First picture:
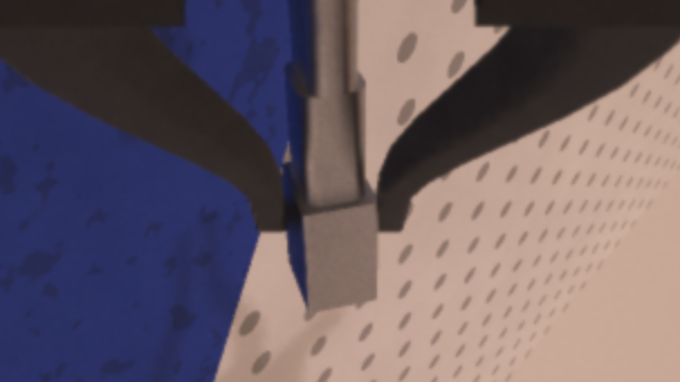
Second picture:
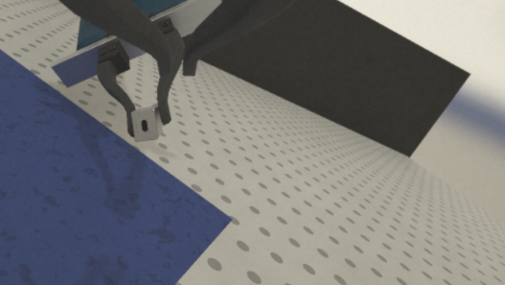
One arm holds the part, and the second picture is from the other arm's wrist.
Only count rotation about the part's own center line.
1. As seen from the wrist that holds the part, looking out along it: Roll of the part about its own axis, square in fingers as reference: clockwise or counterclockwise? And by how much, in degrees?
counterclockwise, 15°
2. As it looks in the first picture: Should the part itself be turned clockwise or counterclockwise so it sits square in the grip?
clockwise
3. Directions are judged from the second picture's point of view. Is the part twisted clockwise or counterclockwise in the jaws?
clockwise
